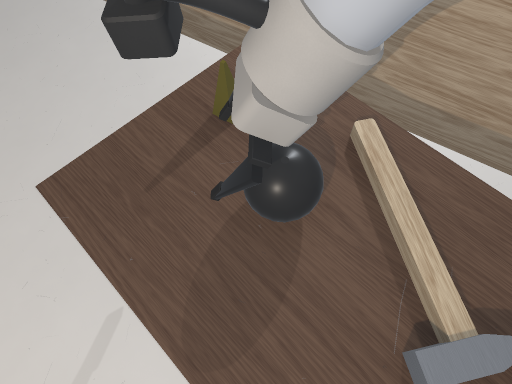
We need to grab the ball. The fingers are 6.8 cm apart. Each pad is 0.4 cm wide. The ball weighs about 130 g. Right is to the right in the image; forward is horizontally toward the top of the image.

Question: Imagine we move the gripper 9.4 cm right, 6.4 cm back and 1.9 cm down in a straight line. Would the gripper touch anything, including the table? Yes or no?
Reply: Yes
